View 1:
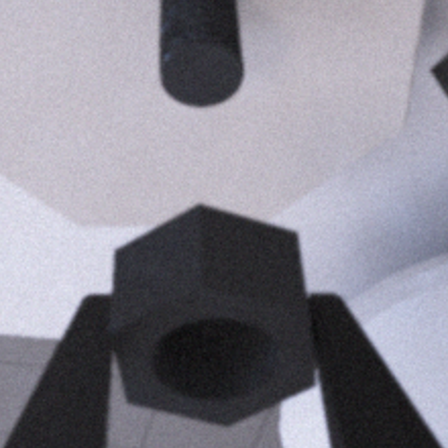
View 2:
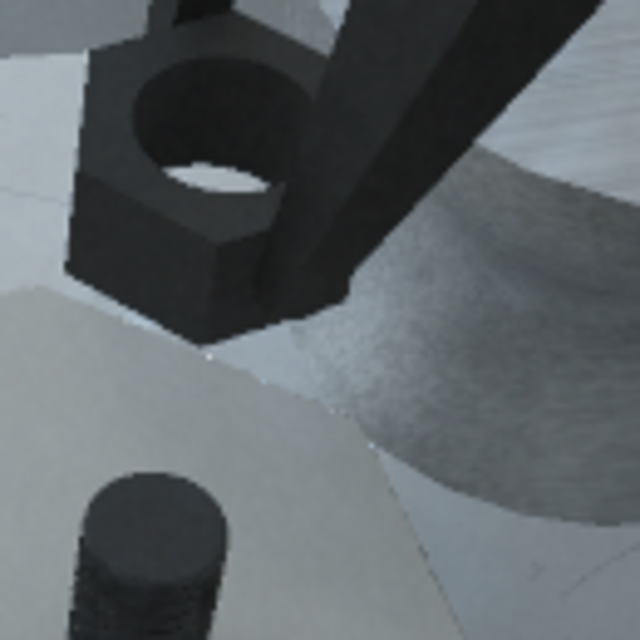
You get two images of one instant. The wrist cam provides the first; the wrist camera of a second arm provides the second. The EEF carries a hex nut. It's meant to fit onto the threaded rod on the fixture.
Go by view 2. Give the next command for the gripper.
It's lined up and straight, so push it straight on.
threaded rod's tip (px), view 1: (201, 76)
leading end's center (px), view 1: (211, 274)
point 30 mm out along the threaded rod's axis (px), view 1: (207, 202)
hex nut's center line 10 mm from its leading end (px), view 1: (214, 336)
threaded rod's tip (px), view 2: (156, 525)
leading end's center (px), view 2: (208, 231)
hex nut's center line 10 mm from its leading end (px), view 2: (222, 152)
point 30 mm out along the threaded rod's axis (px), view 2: (188, 333)
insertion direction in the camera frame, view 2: [-0.03, 0.57, 0.82]
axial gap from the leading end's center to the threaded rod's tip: 4.39 cm
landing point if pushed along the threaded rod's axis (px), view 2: (158, 525)
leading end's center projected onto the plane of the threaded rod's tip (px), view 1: (201, 75)
